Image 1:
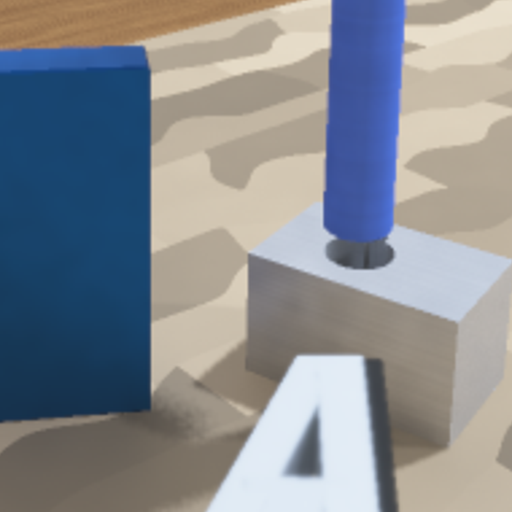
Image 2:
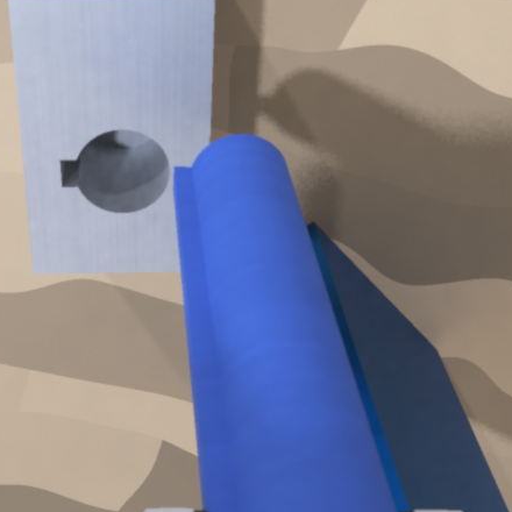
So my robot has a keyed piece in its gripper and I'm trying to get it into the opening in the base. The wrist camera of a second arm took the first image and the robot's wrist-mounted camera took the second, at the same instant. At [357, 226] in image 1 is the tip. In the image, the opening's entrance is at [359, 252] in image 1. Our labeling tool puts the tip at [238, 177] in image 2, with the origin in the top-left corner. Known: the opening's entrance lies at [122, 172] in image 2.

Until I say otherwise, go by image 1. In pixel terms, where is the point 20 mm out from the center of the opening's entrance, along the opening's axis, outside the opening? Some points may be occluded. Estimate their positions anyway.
[363, 179]
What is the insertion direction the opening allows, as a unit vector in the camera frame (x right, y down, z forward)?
[-0.02, 0.96, 0.28]
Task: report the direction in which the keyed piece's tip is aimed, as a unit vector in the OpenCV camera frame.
[-0.02, 0.96, 0.28]
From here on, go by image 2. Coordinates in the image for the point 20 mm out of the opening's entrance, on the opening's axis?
[122, 229]
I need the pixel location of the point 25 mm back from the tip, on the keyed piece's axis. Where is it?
[256, 262]
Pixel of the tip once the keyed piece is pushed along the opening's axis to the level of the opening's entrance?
[227, 128]
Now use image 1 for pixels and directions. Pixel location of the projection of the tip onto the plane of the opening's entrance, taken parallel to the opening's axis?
[354, 295]
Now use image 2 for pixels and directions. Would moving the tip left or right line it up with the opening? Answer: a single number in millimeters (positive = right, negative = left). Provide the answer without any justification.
-20.2
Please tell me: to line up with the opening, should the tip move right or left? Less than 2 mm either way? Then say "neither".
Left
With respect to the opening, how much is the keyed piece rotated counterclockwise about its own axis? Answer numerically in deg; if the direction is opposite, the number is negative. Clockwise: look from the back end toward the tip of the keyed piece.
-2
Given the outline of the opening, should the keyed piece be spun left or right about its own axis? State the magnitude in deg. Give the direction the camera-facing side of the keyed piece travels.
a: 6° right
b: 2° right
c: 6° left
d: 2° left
d
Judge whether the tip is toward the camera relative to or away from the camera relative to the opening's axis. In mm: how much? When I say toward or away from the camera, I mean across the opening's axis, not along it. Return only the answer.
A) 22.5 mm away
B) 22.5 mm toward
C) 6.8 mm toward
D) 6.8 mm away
C
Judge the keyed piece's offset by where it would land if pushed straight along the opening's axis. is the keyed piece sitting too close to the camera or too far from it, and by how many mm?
too close to the camera, 6.8 mm
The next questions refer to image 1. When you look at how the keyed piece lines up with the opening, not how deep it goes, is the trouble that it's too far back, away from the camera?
No
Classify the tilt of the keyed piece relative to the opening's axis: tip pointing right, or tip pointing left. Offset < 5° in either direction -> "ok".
ok
